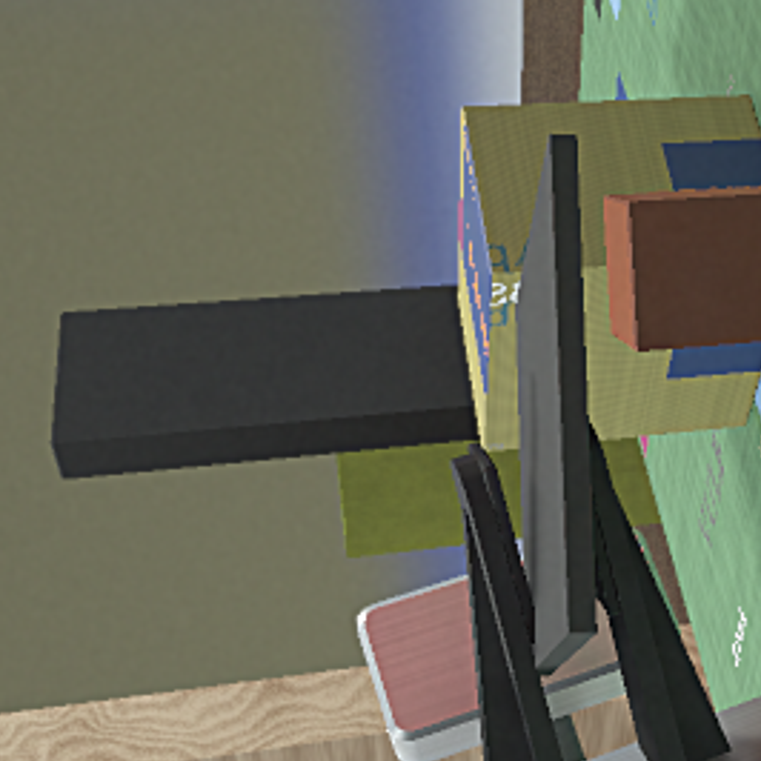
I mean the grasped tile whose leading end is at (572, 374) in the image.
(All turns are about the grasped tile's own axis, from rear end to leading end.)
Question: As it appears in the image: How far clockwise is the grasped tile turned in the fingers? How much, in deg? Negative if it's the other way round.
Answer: 17
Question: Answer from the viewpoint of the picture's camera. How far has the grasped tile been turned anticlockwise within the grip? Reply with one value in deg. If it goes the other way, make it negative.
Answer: -17
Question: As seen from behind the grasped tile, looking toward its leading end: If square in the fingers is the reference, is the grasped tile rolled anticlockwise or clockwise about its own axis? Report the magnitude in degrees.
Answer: anticlockwise, 17°
